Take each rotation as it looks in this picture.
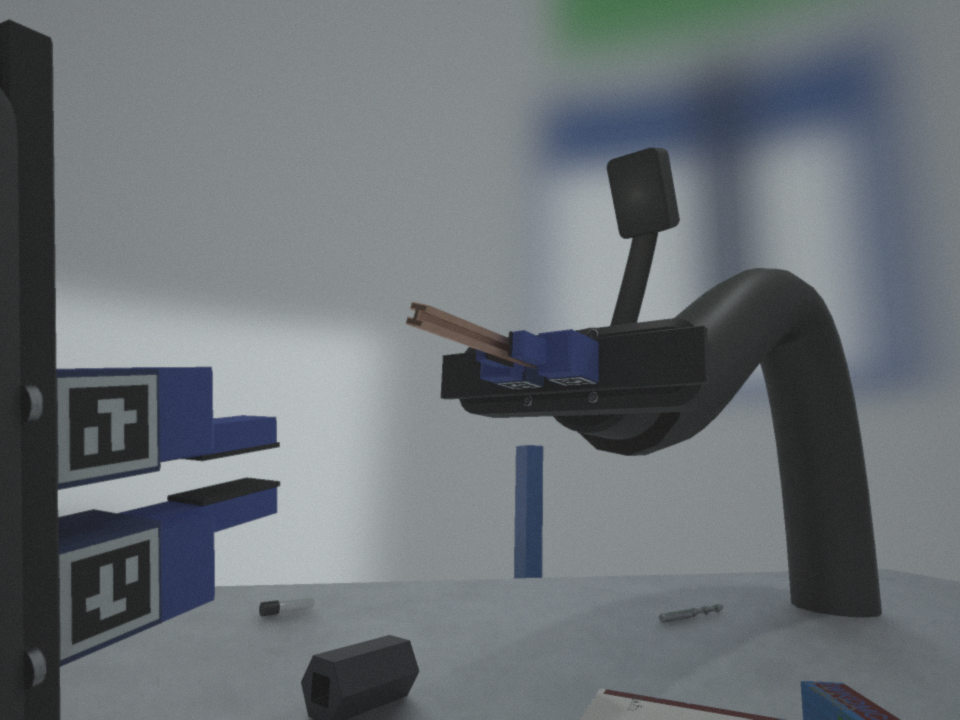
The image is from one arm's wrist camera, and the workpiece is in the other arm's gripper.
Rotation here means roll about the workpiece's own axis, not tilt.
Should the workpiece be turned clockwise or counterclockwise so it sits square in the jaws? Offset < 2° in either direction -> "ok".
counterclockwise
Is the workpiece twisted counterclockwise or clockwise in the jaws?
clockwise
